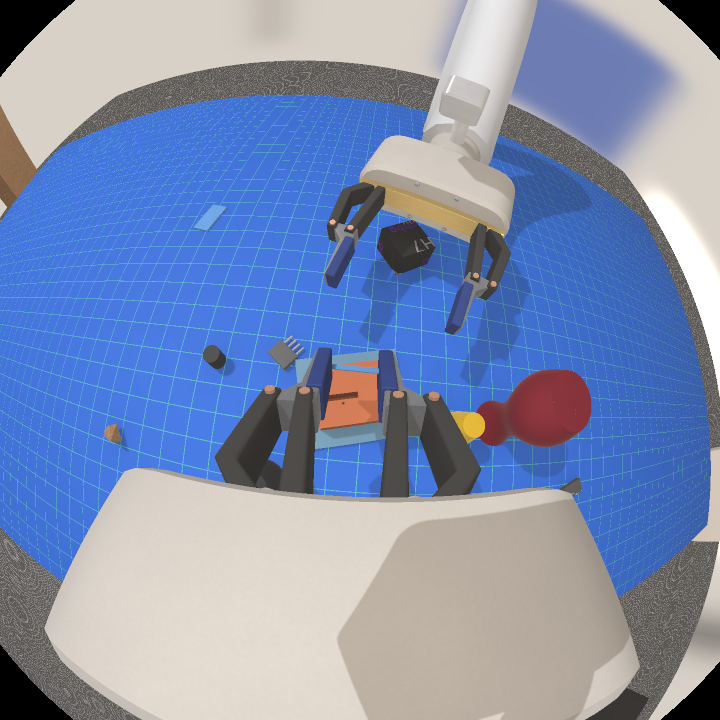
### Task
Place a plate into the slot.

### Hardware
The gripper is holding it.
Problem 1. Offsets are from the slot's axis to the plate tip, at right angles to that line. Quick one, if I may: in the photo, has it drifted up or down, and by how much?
Up, 10 mm
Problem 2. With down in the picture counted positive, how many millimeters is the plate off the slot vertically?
-10 mm
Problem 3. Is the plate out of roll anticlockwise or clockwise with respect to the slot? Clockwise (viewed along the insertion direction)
Clockwise
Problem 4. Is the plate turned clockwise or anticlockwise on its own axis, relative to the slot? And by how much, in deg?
Clockwise, 12°
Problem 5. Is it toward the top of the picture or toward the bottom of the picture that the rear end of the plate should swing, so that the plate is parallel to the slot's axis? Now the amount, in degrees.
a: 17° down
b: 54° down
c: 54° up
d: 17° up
d
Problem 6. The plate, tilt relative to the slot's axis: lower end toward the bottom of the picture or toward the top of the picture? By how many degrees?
Up, 17°
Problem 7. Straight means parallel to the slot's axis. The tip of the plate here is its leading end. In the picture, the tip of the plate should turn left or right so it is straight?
right
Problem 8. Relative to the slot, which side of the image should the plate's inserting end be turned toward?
Right
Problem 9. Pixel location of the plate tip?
[344, 368]
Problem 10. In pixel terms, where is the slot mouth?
[342, 396]
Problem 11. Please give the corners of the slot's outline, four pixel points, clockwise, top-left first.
[325, 395], [357, 391], [358, 397], [326, 401]
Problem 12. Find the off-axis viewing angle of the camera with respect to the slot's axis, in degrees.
12°
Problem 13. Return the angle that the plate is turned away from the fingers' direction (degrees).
34°
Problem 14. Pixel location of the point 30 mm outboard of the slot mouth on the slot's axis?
[344, 387]
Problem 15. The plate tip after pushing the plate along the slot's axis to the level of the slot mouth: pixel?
[340, 383]
